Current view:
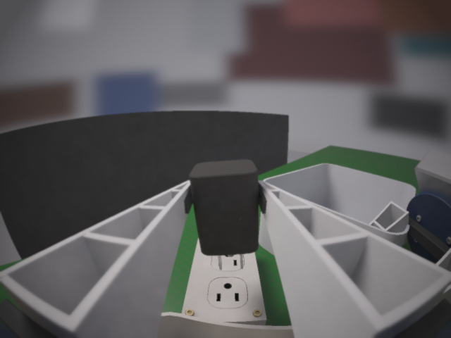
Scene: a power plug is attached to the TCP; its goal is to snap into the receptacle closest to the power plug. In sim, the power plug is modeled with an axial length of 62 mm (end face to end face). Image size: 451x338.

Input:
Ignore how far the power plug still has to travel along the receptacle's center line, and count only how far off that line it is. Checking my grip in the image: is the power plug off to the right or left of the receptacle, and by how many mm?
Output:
Right, 2.3 mm
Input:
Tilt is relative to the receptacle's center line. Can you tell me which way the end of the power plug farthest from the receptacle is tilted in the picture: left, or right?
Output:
Left
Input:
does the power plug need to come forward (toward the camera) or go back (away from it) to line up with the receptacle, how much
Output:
forward, 1.8 mm
